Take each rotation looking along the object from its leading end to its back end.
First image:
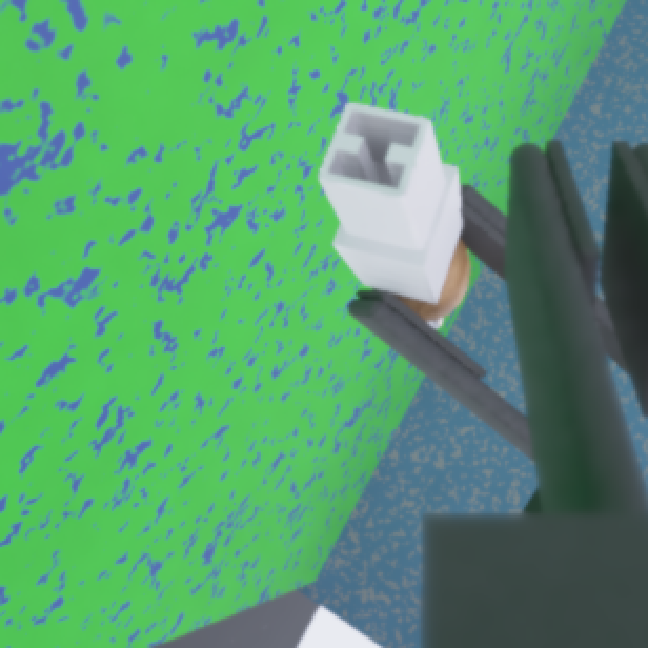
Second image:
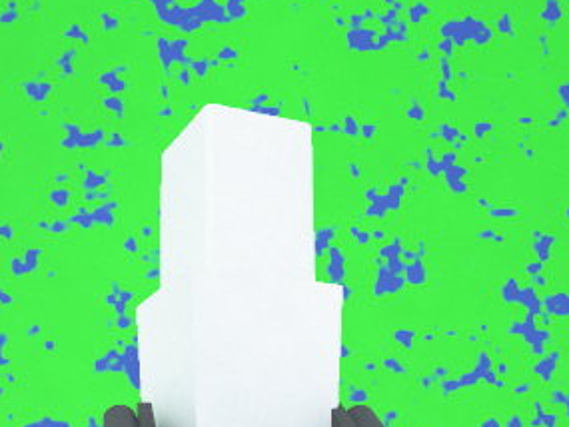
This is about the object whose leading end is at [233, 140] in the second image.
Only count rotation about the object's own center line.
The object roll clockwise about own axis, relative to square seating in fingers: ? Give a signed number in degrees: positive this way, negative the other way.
-18.1
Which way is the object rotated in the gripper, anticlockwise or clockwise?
anticlockwise
